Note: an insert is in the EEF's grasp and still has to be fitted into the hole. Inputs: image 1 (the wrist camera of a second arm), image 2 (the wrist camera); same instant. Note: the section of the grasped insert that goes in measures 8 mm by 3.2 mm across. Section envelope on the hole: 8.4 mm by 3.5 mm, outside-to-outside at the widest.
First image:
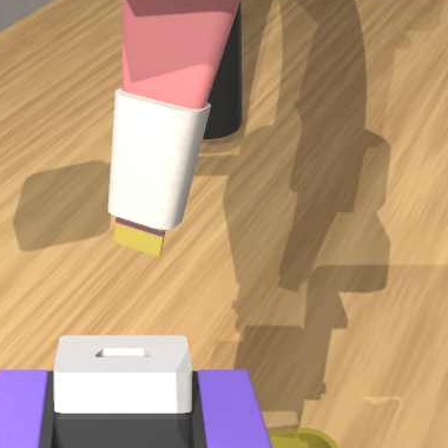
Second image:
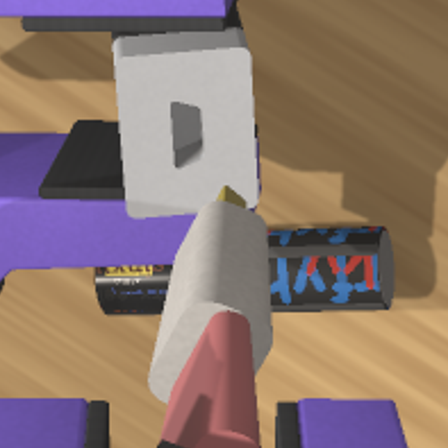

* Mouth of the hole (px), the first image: (123, 352)
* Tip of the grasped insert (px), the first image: (140, 246)
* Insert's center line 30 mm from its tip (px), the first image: (170, 51)
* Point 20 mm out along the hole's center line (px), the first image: (123, 223)
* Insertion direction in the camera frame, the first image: [0.00, 0.99, 0.17]
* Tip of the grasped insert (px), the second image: (223, 216)
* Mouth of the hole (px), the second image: (187, 134)
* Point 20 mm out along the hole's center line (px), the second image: (201, 214)
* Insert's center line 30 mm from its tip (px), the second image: (205, 410)
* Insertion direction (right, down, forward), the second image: [-0.05, -0.35, 0.94]
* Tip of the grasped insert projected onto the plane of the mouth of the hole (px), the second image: (210, 153)
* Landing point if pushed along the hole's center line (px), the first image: (139, 346)

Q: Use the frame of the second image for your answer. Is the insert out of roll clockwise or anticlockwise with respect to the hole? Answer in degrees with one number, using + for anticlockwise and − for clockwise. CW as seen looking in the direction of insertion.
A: -26

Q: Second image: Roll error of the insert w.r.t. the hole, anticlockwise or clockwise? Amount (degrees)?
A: Clockwise, 26 degrees

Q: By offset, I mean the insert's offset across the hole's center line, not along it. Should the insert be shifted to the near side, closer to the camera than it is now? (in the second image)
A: Yes

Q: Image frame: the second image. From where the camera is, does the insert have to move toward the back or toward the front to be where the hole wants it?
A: front

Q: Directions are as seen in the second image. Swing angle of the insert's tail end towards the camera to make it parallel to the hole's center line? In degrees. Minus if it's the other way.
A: 7

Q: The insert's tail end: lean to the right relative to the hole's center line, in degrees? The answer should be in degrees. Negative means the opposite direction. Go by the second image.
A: -9

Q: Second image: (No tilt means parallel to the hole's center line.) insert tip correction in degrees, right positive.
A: -9

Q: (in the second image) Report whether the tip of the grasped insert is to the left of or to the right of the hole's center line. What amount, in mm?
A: Right, 2.2 mm

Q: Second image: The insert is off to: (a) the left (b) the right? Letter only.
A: b

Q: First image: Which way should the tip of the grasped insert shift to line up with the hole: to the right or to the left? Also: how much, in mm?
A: Left, 2.5 mm

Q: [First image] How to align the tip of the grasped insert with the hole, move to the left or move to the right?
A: Left

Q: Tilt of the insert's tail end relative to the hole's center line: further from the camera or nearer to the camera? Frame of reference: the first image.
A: Nearer

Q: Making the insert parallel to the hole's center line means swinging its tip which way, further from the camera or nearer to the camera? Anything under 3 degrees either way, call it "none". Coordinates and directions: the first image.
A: Nearer
